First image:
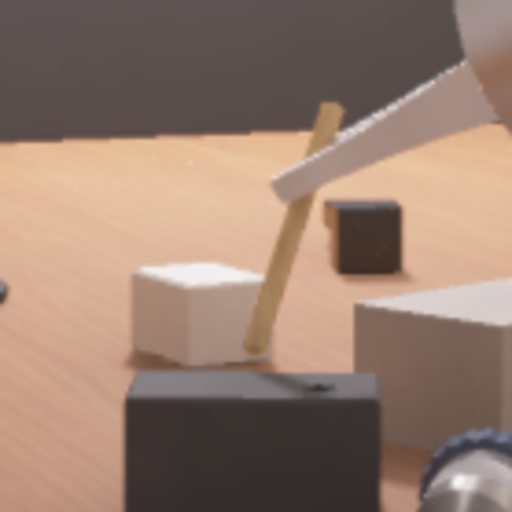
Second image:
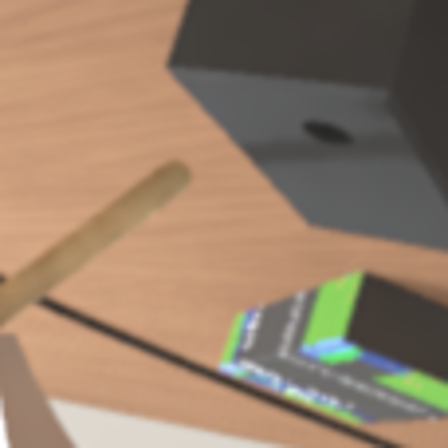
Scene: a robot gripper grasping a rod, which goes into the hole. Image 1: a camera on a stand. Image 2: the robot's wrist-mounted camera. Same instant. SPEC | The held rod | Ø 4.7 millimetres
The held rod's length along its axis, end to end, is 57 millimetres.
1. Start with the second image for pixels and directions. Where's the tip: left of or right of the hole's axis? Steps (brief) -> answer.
Tip at (188,167), hole at (327,133)
Gap along the axis ≈ 1.7 mm
Pushed straight in, it lands at (192,155)
Its miss has a component of 122.6 px left
Scale that way ≈ 8.01 px/mm
Offset = 122.6 / 8.01 = 15.3 mm
Final answer: Left
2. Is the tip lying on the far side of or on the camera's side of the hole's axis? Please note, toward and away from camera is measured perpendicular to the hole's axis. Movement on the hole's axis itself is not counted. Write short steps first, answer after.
The second image: tip at (188,167), hole at (327,133)
The first image: tip at (251,354), hole at (319,387)
Let g be the gap along the axis, d the offset away from the second image's camera, and s the offset to the right in the second image
s ≈ -15.3 mm
In the second image it looks 9.8 mm out along the axis: 0.94 g + 0.35 d + 0.02 s = 9.8
In the first image it looks -13.4 mm across the axis (right is positive): -0.87 d - 0.5 s = -13.4
Solving: g = 1.7 mm, d = 24.2 mm
Final answer: Far side
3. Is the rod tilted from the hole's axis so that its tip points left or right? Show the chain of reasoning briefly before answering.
Tip at (188,167)
30 mm back along its center line: (8,300)
If it were straight, that would be at (117,379)
The difference has a component of 128.6 px left
At about 7.61 px/mm, that's 128.6 / 7.61 = 16.9 mm
Its tail end leans asin(16.9 / 30) = 34° that way, so its tip points right
Final answer: Right
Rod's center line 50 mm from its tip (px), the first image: (323,135)
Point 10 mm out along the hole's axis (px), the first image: (319,335)
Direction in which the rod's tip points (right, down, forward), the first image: [-0.31, 0.88, -0.37]
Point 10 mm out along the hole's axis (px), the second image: (304,213)
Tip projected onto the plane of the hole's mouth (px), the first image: (251,363)
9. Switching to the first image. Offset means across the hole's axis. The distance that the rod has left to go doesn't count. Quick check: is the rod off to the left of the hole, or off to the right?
It's off to the left.
